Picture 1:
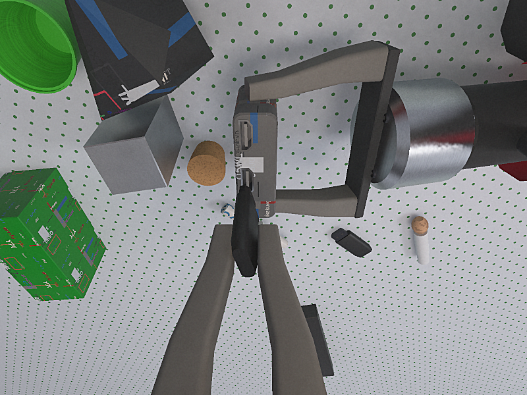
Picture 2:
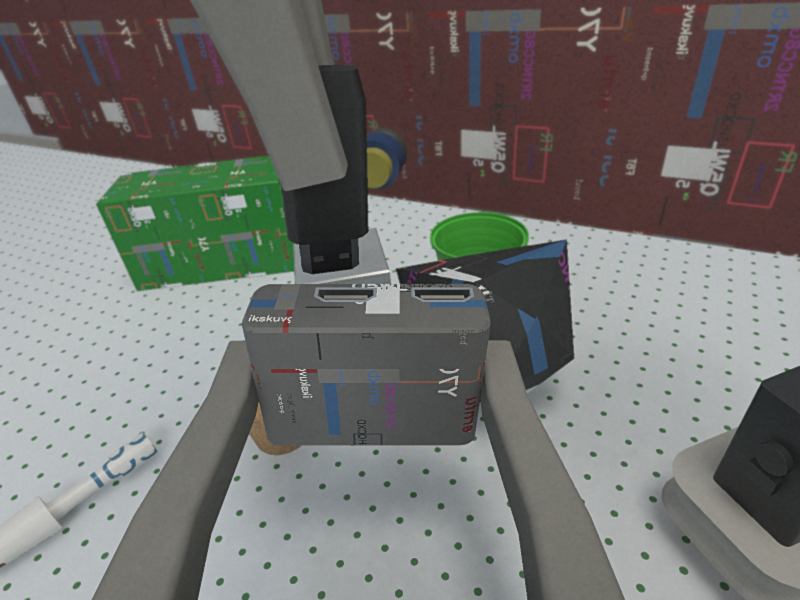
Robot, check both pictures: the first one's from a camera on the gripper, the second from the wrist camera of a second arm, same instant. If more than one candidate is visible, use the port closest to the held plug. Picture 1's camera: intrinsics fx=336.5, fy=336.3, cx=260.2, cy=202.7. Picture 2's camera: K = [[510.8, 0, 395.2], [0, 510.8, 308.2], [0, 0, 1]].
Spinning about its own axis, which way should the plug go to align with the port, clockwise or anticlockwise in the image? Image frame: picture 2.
It should go clockwise.

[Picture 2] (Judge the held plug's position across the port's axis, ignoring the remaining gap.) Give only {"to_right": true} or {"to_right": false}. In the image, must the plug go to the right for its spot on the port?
{"to_right": true}

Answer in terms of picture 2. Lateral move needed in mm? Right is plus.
3 mm
